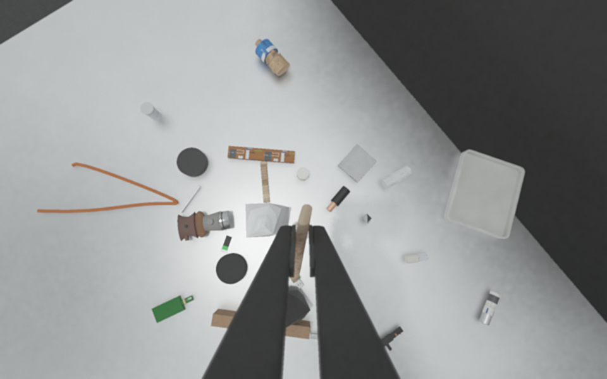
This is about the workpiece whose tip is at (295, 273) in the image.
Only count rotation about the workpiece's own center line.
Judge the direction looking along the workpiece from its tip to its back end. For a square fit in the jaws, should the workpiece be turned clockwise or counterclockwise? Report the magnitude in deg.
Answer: Clockwise, 14°

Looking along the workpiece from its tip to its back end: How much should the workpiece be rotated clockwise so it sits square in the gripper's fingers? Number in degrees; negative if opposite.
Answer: 14

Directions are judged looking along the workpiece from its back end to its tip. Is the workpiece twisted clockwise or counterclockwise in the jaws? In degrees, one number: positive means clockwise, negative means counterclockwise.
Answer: 14
